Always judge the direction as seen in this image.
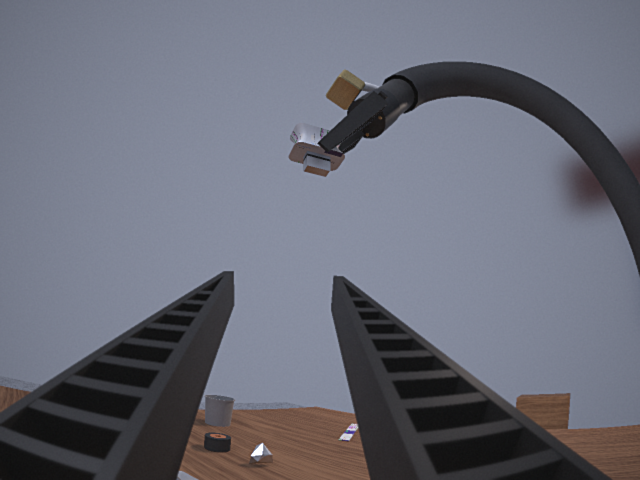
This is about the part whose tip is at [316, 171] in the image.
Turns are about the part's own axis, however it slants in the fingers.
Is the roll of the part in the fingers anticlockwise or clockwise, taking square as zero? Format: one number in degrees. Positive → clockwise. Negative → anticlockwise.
-1.9
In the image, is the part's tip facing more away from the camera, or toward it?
toward
